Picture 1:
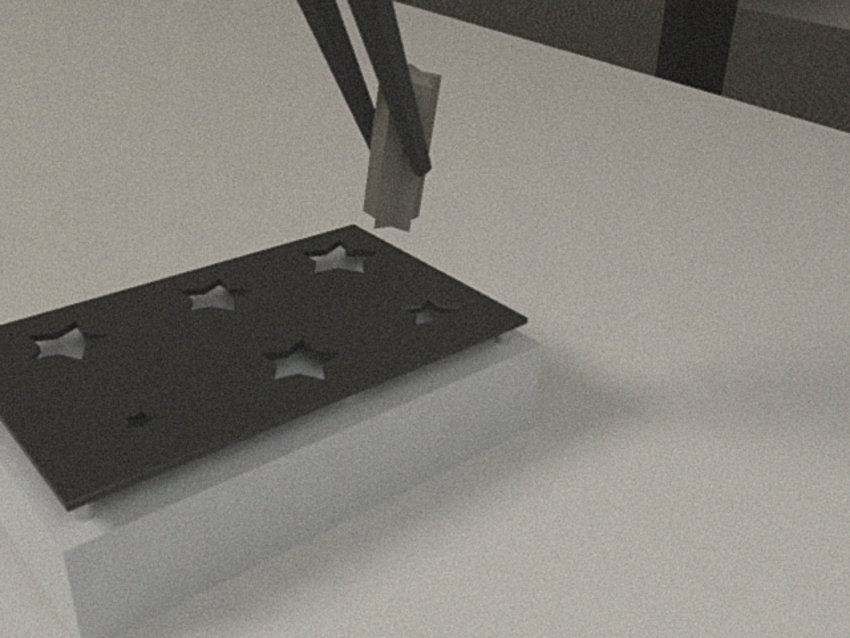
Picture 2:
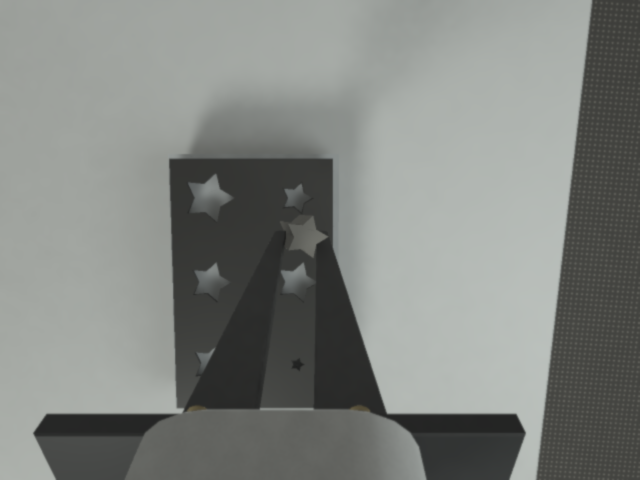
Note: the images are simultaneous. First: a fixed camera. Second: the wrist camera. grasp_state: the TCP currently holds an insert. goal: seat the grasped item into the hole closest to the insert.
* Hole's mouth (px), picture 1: (431, 311)
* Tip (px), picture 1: (391, 218)
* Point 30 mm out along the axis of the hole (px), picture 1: (433, 228)
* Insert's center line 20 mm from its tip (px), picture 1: (399, 158)
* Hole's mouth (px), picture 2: (296, 197)
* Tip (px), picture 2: (294, 231)
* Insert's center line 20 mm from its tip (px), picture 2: (298, 233)
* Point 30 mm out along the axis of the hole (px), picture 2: (293, 196)
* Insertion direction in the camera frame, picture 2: [0.00, -0.08, 1.00]
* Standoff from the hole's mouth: 38 mm
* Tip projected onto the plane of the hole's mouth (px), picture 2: (298, 227)
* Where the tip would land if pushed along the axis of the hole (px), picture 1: (390, 328)
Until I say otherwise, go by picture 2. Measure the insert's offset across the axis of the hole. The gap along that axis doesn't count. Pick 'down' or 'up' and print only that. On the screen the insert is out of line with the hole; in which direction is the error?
down
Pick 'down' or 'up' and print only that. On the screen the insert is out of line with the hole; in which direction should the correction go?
up
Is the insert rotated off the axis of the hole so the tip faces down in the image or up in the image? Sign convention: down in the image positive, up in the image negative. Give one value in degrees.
1
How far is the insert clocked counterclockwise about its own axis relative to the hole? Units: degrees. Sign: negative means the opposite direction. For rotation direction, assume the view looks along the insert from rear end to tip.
0
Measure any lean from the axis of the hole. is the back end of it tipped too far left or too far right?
right
